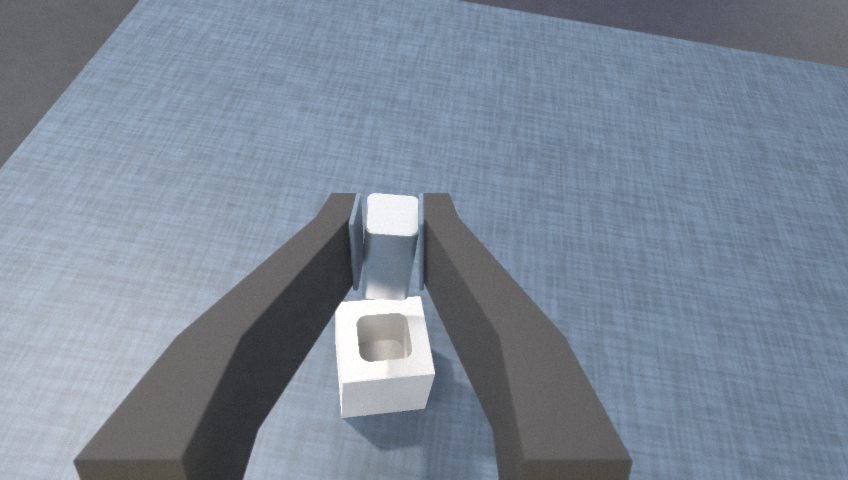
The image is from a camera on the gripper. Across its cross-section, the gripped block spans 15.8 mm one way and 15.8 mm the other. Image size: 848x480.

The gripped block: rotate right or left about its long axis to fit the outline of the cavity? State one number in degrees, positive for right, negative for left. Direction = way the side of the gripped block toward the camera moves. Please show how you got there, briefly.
Across its lower end, its midline runs from (363, 279) to (406, 282)
Matched to the cavity, that would run from (363, 282) to (406, 279)
So it's rolled about 10° left
Answer: 10
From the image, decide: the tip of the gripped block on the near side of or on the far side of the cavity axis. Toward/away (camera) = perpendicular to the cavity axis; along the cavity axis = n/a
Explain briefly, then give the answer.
Lower end at (385, 281), cavity at (383, 336)
Gap along the axis ≈ 21.2 mm
Pushed straight in, it lands at (381, 313)
Its miss has a component of 22.6 px to the far side
Scale that way ≈ 2.39 px/mm
Offset = 22.6 / 2.39 = 9.5 mm
Answer: Far side
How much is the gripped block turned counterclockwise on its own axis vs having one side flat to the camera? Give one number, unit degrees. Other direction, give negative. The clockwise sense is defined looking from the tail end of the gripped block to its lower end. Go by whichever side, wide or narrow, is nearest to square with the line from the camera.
3
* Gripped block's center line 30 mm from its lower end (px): (391, 224)
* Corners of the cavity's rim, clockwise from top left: (355, 315), (406, 311), (413, 357), (360, 363)
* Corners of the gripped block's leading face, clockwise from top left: (365, 262), (407, 265), (406, 300), (362, 297)
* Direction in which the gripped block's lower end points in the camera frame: [-0.11, 0.62, 0.77]
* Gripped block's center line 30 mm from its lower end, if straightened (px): (391, 224)
